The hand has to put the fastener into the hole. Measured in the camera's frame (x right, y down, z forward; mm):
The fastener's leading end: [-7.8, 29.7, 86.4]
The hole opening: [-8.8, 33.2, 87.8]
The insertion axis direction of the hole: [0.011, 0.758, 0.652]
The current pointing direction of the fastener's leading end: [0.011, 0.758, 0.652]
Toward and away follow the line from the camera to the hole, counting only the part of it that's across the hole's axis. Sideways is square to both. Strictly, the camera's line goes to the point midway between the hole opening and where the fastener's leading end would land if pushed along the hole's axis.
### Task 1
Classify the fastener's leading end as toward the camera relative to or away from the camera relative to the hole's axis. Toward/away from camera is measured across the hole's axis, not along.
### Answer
away
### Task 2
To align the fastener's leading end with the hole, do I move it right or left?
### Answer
left
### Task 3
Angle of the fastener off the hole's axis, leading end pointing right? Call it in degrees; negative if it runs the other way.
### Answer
0
